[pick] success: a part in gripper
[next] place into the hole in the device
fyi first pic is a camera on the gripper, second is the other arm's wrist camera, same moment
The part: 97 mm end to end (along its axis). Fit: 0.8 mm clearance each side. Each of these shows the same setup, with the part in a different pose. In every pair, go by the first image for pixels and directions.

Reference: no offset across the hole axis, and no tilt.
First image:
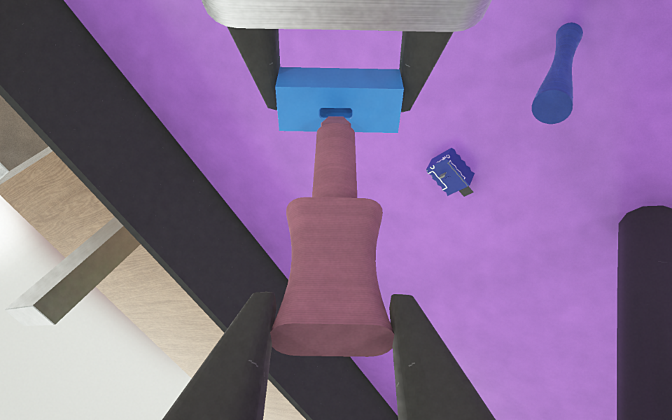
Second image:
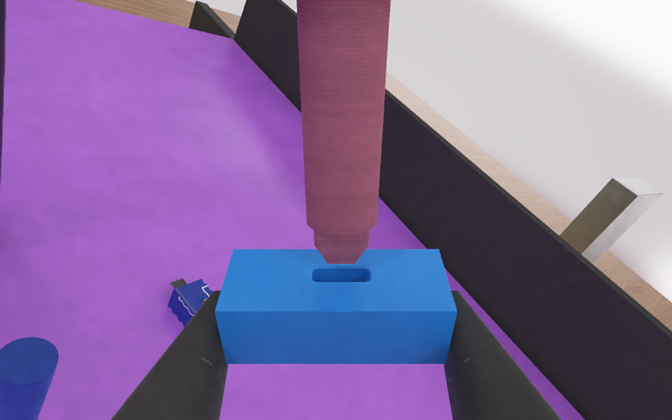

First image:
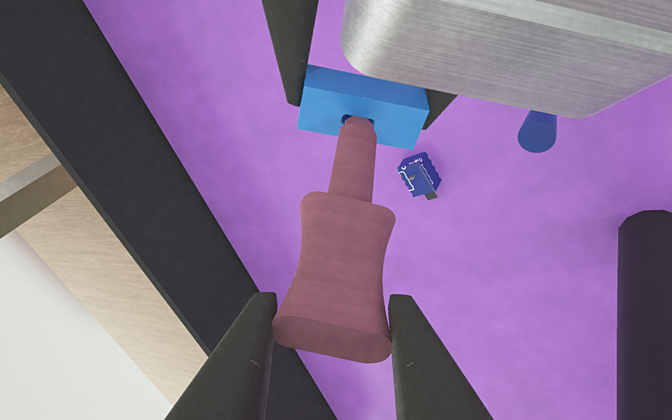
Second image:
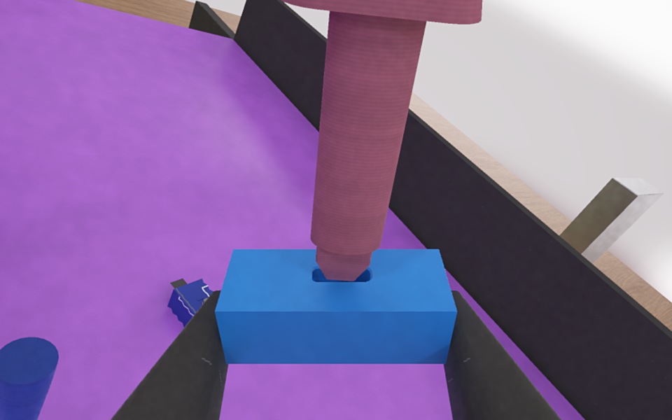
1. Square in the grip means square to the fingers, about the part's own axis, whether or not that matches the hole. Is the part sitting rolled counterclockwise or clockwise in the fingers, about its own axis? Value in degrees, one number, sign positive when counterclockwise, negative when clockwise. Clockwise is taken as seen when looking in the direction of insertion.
-12
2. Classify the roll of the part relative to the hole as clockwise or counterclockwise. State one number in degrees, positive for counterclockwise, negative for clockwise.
0
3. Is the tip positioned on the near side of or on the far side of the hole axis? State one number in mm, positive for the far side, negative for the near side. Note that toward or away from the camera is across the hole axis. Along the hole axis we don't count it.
-2
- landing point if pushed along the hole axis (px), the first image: [360, 117]
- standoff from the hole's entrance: 1 mm

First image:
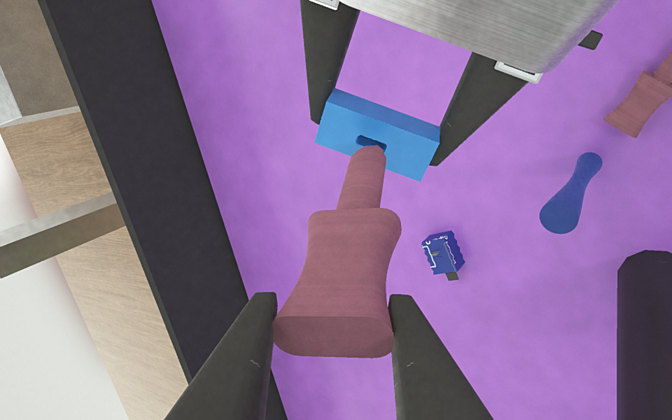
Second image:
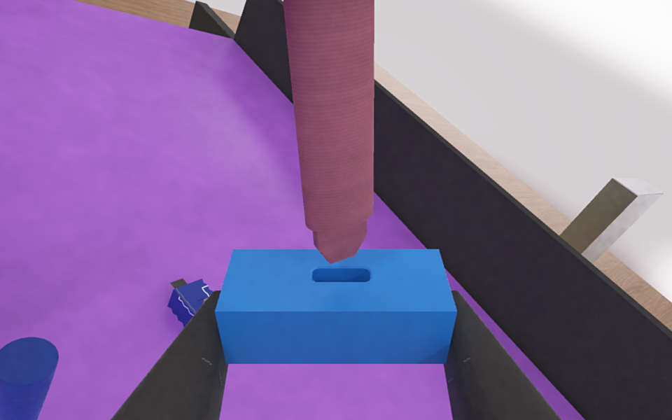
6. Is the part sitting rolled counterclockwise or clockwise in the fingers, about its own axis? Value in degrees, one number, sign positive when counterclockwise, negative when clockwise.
10
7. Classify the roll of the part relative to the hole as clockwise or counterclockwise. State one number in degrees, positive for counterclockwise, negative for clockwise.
26
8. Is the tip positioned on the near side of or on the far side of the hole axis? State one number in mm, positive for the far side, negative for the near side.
-2
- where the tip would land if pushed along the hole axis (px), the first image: [372, 141]
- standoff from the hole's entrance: 6 mm

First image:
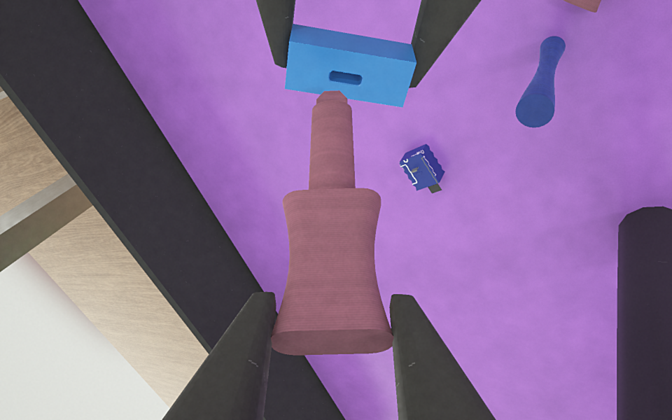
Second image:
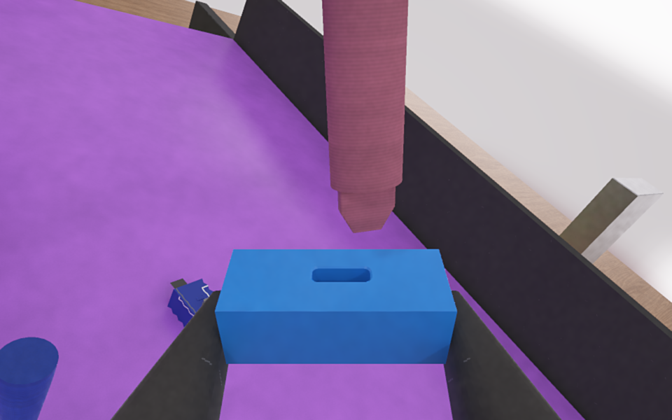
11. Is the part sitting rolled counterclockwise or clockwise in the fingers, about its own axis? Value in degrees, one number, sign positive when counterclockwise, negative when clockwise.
3
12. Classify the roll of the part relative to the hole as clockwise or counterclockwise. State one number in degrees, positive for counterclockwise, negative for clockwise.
12
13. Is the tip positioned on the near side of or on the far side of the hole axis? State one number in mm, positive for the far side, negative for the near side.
-1
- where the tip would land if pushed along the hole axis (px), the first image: [332, 77]
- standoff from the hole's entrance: 12 mm

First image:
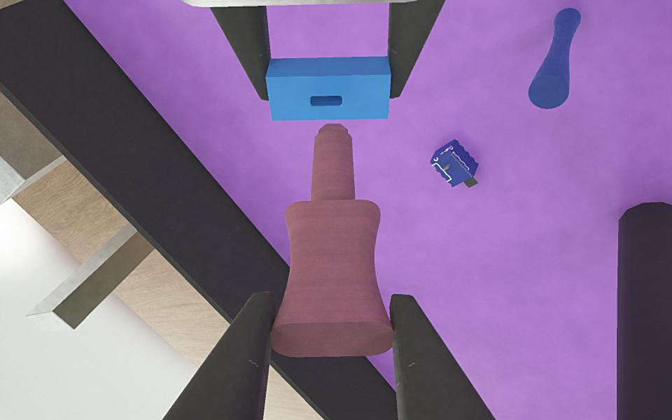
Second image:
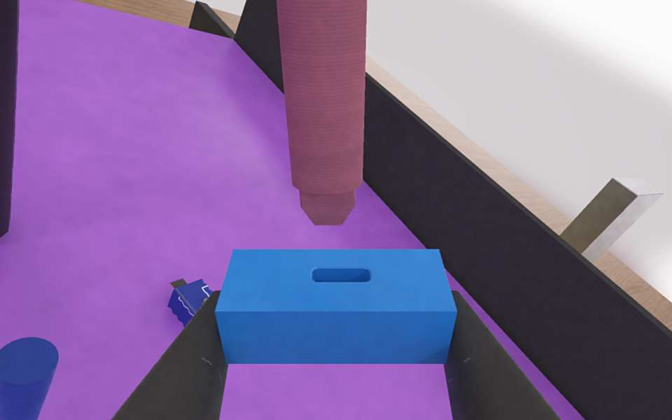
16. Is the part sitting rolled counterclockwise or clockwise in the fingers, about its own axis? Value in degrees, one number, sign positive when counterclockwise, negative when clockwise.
3
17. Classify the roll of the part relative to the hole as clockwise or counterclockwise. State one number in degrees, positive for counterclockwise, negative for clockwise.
0
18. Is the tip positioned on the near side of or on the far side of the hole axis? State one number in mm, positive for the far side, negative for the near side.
4
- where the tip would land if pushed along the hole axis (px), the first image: [333, 111]
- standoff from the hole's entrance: 11 mm

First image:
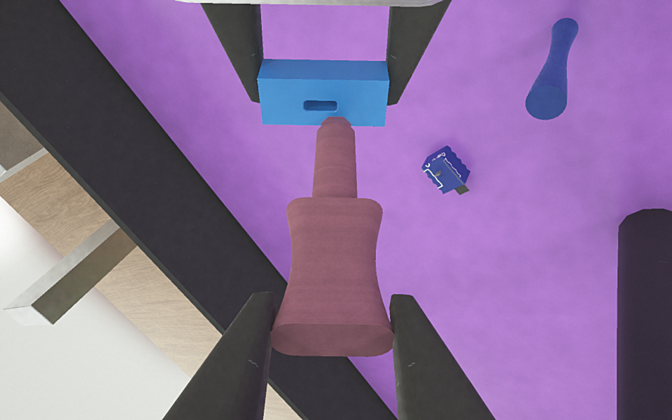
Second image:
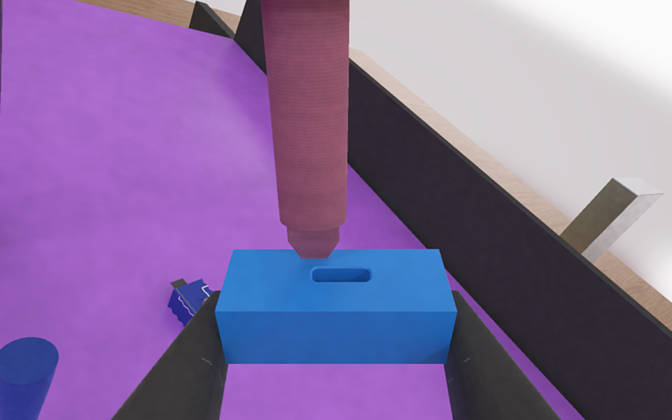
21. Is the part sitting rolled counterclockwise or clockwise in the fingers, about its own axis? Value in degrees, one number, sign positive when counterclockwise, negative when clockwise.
0
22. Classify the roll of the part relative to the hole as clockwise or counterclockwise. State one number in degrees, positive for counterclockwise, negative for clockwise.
0
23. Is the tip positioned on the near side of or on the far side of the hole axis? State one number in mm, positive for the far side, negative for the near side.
4
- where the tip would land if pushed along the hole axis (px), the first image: [336, 116]
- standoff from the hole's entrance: 1 mm
